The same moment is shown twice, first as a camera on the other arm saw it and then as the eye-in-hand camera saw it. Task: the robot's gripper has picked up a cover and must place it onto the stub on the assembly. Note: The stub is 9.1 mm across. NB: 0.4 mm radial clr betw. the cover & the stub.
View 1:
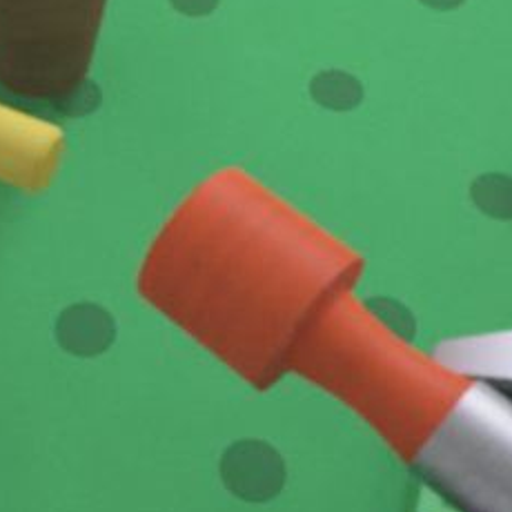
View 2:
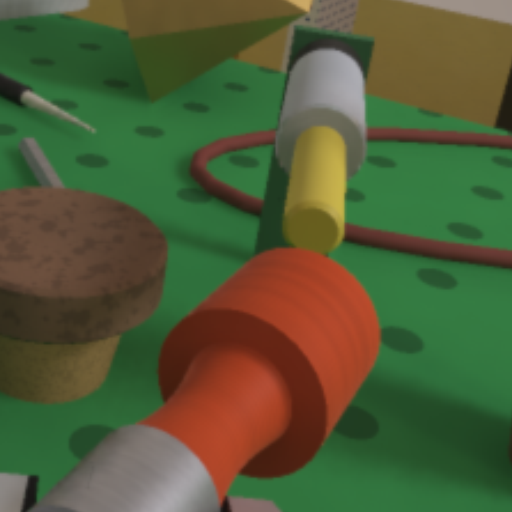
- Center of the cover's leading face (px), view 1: (188, 232)
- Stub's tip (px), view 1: (51, 162)
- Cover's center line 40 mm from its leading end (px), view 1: (456, 435)
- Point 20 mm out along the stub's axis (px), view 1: (194, 217)
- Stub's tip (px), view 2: (312, 231)
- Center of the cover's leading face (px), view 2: (301, 321)
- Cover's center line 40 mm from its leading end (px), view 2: (145, 501)
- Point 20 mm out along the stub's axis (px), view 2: (306, 298)
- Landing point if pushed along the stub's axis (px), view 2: (308, 253)
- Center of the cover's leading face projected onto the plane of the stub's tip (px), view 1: (51, 179)

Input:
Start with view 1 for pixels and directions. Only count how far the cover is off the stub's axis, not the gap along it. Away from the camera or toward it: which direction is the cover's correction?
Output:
Toward the camera.

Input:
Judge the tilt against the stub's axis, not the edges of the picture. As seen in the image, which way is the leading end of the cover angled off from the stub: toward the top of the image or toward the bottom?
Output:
top

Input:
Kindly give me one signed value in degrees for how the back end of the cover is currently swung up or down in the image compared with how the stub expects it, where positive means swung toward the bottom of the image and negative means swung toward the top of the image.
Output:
+15°

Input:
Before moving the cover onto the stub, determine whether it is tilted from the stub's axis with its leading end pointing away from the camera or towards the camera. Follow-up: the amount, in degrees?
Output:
Away, 11°

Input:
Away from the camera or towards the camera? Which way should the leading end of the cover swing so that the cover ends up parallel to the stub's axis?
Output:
Towards
